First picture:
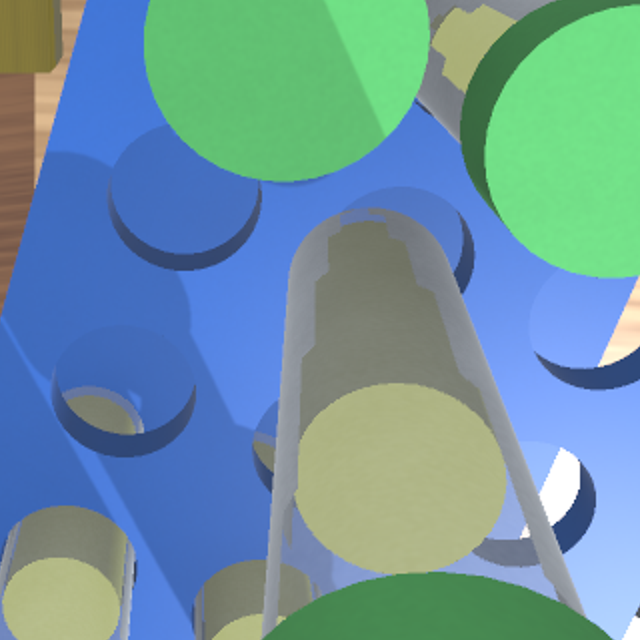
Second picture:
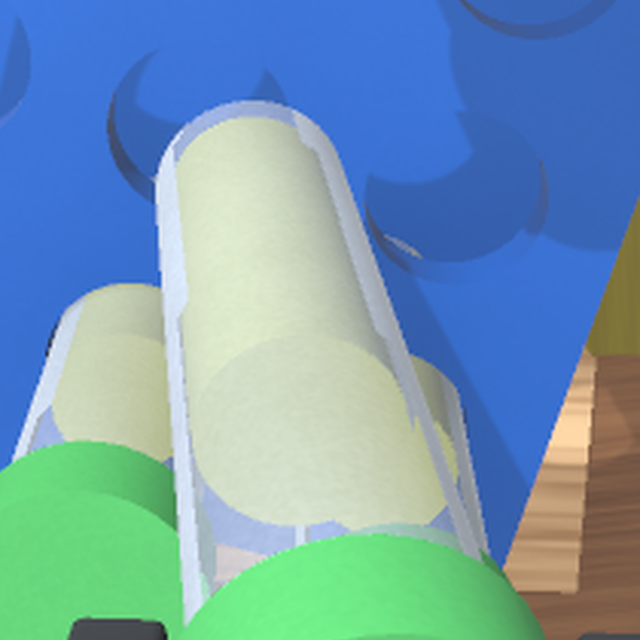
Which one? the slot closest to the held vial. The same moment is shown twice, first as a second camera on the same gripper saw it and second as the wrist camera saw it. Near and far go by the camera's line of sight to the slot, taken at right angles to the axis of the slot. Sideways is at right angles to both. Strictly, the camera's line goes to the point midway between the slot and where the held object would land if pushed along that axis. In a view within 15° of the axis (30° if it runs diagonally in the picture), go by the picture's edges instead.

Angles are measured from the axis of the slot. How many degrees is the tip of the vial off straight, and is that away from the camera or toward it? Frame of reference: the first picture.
5°, away from the camera
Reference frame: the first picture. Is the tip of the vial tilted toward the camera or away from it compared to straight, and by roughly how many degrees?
Away from the camera, 5°
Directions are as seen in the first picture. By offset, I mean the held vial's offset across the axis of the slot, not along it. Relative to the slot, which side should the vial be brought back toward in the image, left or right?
Right
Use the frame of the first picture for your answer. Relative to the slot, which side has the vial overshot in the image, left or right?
Left
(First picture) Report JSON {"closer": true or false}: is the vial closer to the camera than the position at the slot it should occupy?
{"closer": true}
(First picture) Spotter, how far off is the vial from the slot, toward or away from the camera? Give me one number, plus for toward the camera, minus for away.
+5.1 mm
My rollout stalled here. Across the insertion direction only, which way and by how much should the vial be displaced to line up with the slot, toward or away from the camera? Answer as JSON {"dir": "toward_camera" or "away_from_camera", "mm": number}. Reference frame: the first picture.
{"dir": "away_from_camera", "mm": 5.1}
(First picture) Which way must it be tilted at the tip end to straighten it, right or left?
left
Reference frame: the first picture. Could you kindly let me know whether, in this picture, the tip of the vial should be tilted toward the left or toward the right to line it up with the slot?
The tip should be tilted toward the left.
